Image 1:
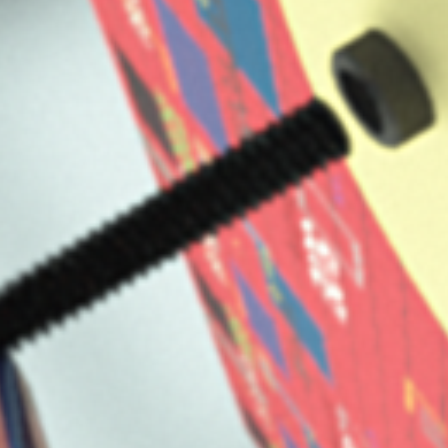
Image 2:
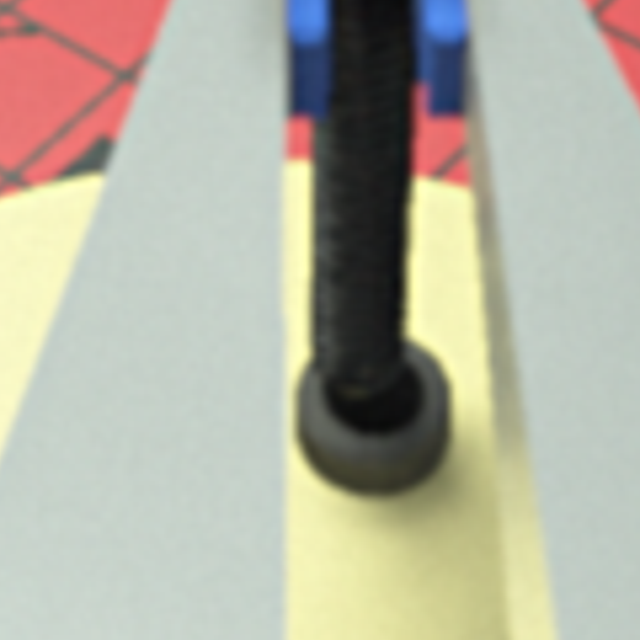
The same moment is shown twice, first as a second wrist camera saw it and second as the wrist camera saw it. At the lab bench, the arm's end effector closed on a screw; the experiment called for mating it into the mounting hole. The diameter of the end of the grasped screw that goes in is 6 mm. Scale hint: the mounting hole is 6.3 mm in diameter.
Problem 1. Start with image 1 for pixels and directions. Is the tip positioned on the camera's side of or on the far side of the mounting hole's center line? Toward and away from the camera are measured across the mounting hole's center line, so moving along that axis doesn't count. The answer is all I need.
far side

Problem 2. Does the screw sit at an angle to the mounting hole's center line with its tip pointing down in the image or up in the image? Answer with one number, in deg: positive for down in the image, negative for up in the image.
0
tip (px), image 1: (334, 124)
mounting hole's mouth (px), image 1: (360, 101)
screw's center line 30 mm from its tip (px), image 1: (12, 316)
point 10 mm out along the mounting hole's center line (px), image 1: (254, 165)
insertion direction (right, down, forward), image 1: [0.86, -0.50, 0.10]
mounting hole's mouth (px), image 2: (374, 391)
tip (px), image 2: (357, 353)
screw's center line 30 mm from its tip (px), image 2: (367, 8)
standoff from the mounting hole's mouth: 2.4 mm
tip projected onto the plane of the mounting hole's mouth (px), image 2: (356, 378)
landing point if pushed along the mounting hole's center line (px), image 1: (359, 109)
